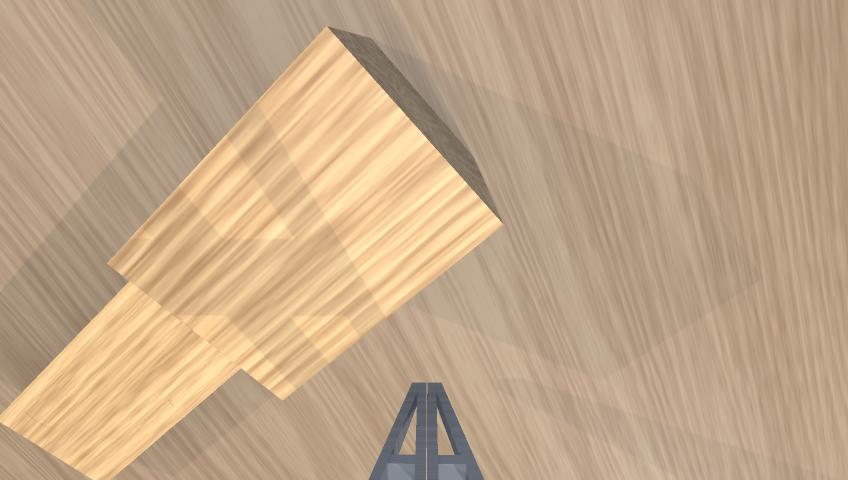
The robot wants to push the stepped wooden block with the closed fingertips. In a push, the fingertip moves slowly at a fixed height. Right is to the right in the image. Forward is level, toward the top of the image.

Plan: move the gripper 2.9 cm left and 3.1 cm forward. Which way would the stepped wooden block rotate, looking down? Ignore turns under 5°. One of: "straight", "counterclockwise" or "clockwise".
straight

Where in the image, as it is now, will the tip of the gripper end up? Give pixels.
[305, 282]

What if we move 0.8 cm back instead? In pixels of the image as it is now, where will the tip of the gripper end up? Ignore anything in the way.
[426, 413]

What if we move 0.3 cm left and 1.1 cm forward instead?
[415, 353]
